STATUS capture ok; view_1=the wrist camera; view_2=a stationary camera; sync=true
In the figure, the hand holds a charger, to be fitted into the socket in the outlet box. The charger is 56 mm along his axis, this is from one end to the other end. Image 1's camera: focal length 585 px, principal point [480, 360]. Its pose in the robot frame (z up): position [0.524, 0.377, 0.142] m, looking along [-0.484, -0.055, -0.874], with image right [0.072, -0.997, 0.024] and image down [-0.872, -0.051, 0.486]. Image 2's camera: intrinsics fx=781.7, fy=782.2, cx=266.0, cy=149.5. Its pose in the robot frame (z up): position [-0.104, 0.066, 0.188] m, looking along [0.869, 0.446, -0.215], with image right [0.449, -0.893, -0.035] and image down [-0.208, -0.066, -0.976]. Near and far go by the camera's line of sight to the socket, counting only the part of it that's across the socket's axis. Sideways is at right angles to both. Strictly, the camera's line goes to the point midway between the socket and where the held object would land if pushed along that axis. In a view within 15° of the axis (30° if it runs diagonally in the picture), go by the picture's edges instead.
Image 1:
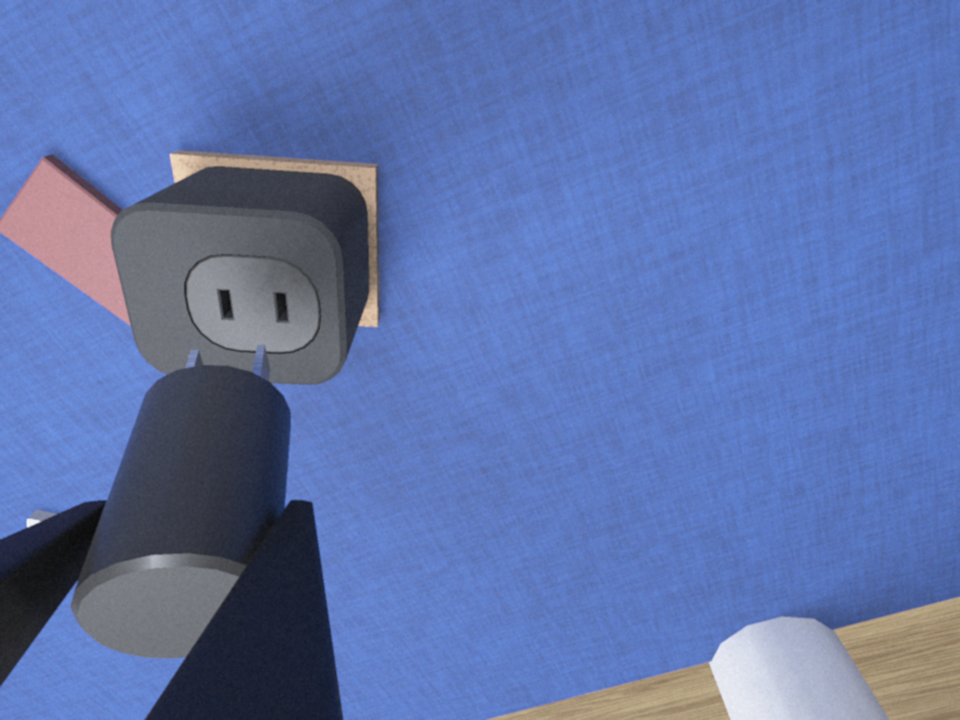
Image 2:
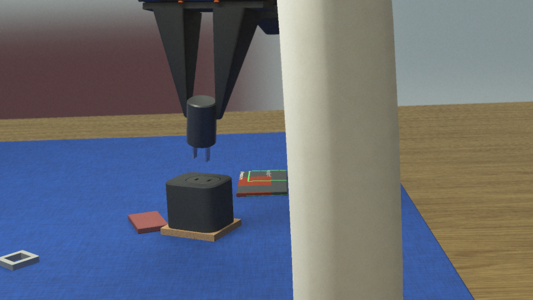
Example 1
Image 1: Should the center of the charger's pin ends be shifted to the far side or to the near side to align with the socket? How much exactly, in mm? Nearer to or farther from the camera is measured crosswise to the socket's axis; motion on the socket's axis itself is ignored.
2.0 mm to the near side
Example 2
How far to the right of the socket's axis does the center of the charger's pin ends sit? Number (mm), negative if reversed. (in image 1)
2.8
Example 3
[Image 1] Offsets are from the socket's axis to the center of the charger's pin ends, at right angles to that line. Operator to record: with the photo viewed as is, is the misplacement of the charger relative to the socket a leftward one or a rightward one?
Rightward
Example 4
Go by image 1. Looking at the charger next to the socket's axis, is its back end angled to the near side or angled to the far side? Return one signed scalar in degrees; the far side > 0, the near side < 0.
1
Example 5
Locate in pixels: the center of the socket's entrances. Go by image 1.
[253, 306]
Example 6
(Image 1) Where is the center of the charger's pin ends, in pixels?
[231, 358]
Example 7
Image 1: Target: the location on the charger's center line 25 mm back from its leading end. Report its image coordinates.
[213, 447]
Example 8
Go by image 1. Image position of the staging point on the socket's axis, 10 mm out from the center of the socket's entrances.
[239, 325]
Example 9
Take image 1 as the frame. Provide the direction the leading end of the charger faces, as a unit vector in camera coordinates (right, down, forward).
[-0.19, -0.63, 0.76]
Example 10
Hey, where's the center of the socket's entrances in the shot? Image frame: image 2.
[203, 179]
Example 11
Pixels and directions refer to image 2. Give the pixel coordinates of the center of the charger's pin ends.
[201, 159]
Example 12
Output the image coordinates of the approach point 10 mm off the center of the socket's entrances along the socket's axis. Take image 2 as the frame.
[202, 168]
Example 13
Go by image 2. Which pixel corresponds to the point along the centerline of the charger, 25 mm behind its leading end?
[201, 133]
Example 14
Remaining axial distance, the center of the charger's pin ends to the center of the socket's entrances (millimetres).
18.9 mm
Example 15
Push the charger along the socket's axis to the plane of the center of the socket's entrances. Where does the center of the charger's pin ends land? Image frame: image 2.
[202, 180]
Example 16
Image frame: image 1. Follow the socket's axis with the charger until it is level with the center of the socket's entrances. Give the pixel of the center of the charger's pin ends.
[259, 319]
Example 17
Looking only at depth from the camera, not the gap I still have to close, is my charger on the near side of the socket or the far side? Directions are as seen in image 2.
It's on the near side.
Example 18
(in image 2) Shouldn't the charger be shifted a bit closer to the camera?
No
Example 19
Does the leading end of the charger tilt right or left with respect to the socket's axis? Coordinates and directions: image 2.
left
